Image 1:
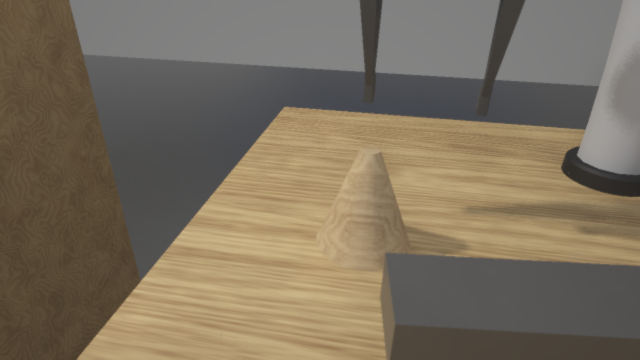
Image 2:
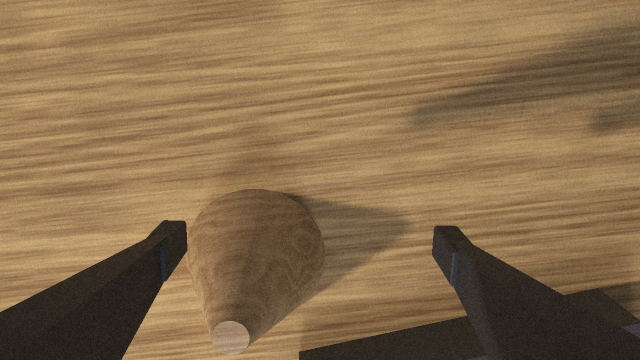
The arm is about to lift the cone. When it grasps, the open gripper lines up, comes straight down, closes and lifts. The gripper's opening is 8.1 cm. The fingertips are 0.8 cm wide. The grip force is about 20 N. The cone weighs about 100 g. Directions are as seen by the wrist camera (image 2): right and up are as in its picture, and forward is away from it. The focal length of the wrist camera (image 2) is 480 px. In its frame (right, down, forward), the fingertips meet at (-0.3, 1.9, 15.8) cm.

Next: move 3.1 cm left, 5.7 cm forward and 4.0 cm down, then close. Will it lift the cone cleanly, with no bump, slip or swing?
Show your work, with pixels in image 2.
Open fingertips: (153, 310) and (333, 313)
Their height above the table: 5.9 cm
Way in: clear.
The fingers overlap it by 2.5 cm from their tips.
Width at the pads: 3.3 cm
Once gripped, the pads press on it about 20° from head-on.
Weight: about 100 g
Center of mass: (249, 275), 0.3 cm horizontally from the middle of where it's gripped
The pads can hold that.
Answer: Yes.
